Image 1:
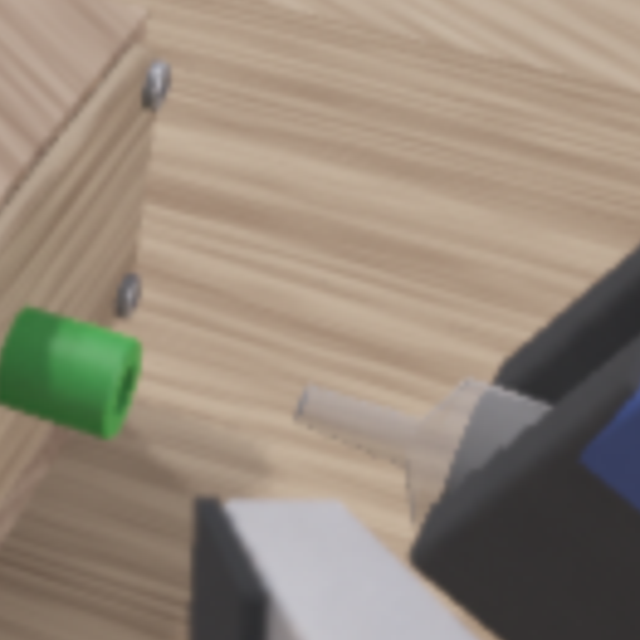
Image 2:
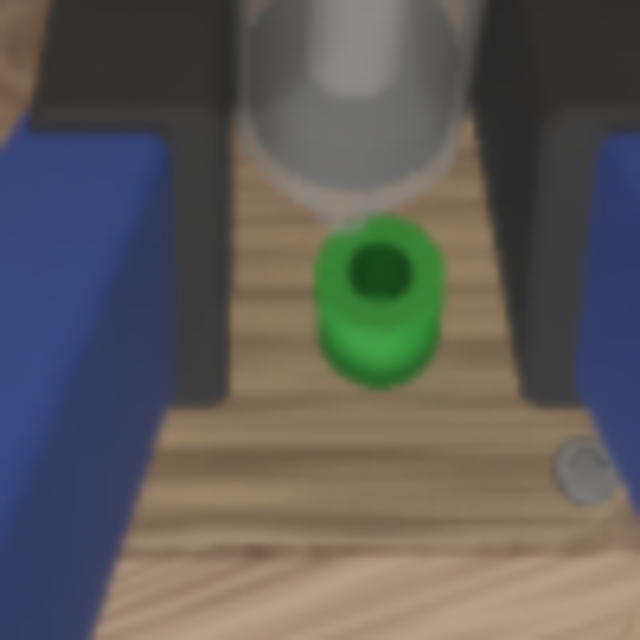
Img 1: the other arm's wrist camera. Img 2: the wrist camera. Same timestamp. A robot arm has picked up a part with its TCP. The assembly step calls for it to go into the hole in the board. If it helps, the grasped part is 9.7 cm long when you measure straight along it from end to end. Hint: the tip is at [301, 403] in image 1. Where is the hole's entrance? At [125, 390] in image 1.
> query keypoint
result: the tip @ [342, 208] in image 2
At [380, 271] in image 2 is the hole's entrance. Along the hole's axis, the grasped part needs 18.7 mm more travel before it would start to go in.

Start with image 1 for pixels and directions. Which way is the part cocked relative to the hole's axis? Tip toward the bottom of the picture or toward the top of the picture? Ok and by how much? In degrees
3 degrees up
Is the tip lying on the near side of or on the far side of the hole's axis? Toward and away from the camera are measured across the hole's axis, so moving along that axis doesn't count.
far side
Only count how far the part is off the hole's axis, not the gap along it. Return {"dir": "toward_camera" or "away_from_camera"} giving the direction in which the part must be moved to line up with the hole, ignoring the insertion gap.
{"dir": "toward_camera"}
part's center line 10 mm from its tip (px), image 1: [390, 435]
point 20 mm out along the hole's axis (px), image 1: [299, 444]
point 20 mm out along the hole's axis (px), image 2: [383, 170]
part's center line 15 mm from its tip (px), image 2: [349, 115]
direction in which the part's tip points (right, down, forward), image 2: [0.00, 0.58, 0.81]
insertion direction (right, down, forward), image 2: [0.04, 0.56, 0.83]
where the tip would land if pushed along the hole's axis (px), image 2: [342, 301]
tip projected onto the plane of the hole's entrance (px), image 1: [138, 354]
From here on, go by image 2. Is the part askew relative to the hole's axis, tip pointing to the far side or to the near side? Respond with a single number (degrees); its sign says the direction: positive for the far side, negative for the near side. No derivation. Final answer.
-2
